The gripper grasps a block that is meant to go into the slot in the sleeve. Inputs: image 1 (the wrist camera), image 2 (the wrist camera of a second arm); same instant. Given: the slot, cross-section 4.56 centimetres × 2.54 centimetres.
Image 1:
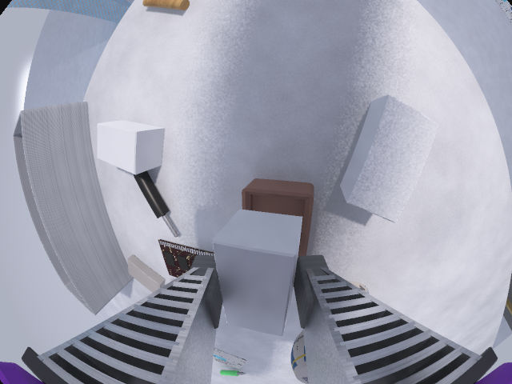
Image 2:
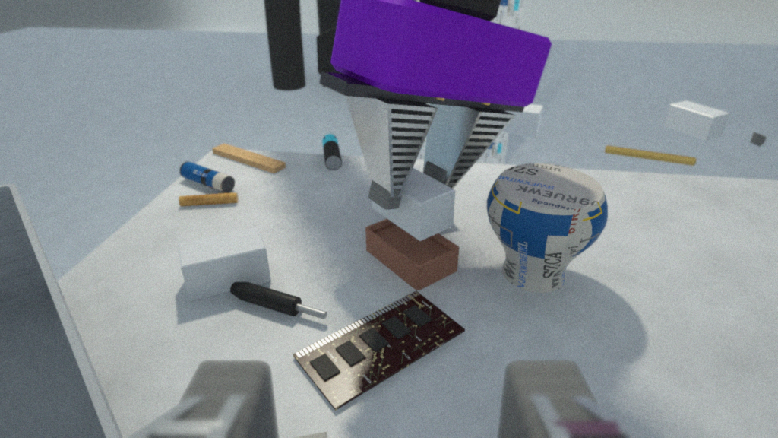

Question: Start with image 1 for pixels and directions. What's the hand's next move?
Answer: It's lined up and straight, so guide it straight in.
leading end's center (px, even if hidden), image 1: [268, 258]
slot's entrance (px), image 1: [274, 241]
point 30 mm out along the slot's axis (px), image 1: [258, 284]
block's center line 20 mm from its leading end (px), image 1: [255, 291]
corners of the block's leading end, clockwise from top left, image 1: [241, 209], [301, 217], [290, 295], [245, 286]
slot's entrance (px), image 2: [410, 237]
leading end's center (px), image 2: [411, 217]
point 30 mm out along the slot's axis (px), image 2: [411, 193]
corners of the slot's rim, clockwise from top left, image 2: [372, 228], [403, 215], [452, 247], [419, 262]
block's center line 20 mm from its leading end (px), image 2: [411, 187]
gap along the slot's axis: 14 mm
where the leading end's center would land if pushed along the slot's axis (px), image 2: [411, 237]
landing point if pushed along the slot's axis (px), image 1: [275, 241]

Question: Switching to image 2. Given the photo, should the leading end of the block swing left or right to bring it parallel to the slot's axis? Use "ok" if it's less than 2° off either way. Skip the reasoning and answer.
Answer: ok

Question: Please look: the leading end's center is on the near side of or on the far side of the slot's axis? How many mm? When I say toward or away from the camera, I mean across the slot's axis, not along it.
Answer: 0 mm
